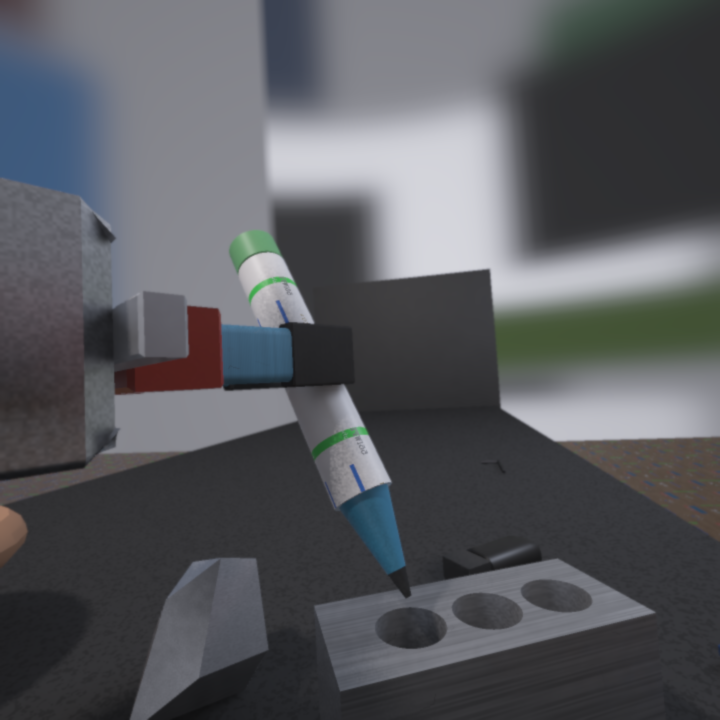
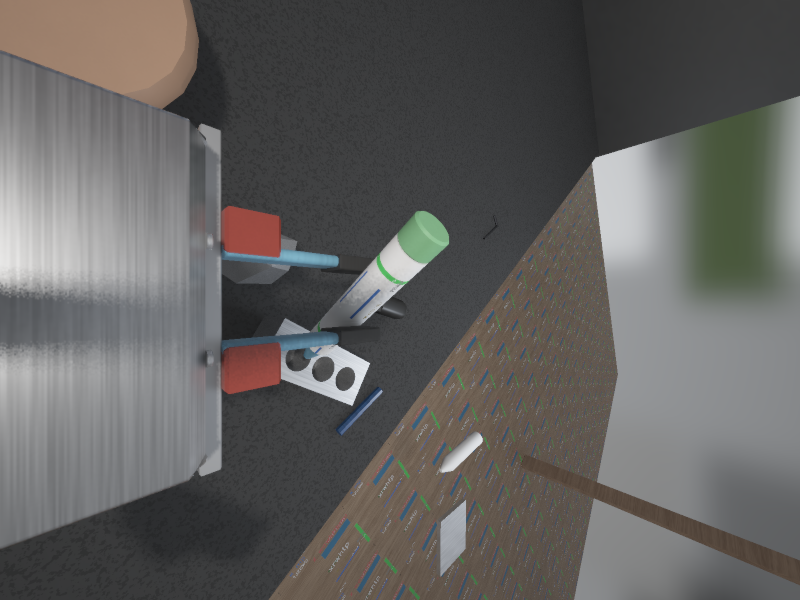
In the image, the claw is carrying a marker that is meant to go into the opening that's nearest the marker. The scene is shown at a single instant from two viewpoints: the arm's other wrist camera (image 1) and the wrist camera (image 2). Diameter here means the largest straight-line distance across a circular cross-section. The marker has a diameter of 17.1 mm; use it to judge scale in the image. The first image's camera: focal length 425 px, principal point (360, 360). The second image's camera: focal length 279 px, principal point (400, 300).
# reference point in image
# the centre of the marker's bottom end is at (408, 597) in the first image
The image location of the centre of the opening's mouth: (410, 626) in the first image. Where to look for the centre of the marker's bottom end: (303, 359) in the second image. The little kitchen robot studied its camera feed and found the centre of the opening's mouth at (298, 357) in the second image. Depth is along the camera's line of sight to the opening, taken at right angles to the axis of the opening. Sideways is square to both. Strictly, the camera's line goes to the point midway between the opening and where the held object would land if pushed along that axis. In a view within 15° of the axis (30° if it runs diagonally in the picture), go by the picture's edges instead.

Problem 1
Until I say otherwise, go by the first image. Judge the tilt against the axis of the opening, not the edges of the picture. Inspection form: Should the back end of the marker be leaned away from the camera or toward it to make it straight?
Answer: The back end should be leaned 22.0° toward the camera.

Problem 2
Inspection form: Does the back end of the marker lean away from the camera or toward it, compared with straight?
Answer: The back end leans 22.0° away from the camera.

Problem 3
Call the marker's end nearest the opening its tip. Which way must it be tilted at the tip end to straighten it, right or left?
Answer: left

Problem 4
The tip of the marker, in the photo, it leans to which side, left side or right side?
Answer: right
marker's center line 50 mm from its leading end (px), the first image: (330, 422)
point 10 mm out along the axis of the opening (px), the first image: (408, 585)
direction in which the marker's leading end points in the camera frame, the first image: [0.42, 0.81, -0.42]
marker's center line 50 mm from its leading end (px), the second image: (339, 322)
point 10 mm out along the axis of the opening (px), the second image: (305, 360)
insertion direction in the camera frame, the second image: [-0.70, 0.00, 0.71]
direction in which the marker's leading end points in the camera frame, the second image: [-0.60, 0.53, 0.60]
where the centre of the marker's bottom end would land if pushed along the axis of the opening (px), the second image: (298, 357)
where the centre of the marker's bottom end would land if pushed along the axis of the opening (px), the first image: (410, 626)

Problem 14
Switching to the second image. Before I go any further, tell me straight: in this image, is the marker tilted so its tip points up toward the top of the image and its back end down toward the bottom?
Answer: No

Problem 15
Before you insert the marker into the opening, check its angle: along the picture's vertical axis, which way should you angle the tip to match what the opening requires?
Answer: Up
